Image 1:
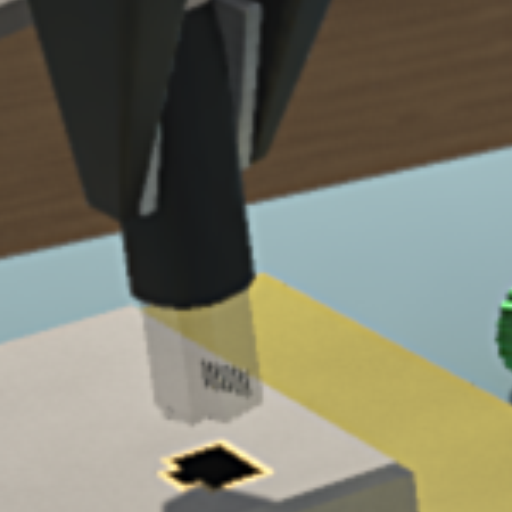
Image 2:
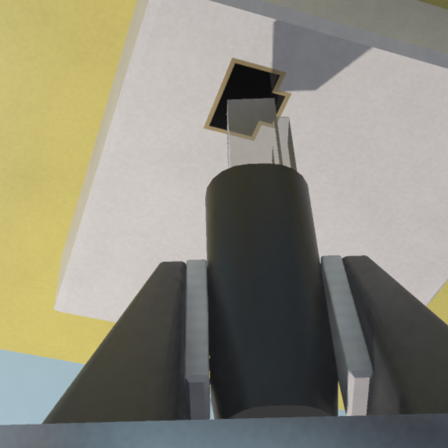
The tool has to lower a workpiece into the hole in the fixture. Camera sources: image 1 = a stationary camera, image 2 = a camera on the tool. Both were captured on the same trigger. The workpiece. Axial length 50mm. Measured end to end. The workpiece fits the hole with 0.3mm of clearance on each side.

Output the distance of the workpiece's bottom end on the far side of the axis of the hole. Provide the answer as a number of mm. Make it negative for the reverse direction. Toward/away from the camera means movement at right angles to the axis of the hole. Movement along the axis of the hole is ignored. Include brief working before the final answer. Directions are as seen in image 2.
Image 2: tip at (250, 130), hole at (243, 101)
Image 1: tip at (209, 405), hole at (216, 466)
Let g be the gap along the axis, d the offset away from image 2's camera, and s the offset to the right in image 2
s ≈ 0.6 mm
In image 2 it looks 4.3 mm out along the axis: 0.59 g + 0.81 d = 4.3
In image 1 it looks 7.3 mm out along the axis: 0.92 g + 0.26 d - 0.29 s = 7.3
Solving: g = 8.3 mm, d = -0.8 mm
Answer: -0.8
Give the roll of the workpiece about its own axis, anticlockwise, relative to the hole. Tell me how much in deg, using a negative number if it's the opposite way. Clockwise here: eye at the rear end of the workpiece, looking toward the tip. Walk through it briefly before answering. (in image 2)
Across its tip, its midline runs from (219, 131) to (280, 129)
Matched to the hole, that would run from (221, 123) to (278, 137)
So it's rolled about 20° anticlockwise
Answer: 20
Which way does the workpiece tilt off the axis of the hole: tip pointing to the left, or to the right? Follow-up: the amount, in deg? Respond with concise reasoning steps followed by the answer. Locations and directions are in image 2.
Tip at (250, 130)
30 mm back along its center line: (264, 287)
If it were straight, that would be at (263, 287)
The difference has a component of 0.5 px to the right
At about 8.41 px/mm, that's 0.5 / 8.41 = 0.1 mm
Its rear end leans asin(0.1 / 30) = 0° that way
Answer: 0°
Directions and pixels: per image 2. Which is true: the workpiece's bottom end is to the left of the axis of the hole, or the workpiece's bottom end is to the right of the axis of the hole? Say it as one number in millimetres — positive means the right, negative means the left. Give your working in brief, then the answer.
Tip at (250, 130), hole at (243, 101)
Gap along the axis ≈ 8.3 mm
Pushed straight in, it lands at (247, 96)
Its miss has a component of 3.9 px to the right
Scale that way ≈ 6.58 px/mm
Offset = 3.9 / 6.58 = 0.6 mm
Answer: 0.6
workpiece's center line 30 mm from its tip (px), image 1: (176, 169)
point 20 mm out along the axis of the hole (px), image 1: (195, 312)
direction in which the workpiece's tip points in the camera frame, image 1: [0.09, 0.94, 0.33]
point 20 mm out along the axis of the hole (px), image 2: (250, 189)
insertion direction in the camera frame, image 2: [-0.01, -0.71, 0.70]
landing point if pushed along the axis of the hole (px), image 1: (218, 469)
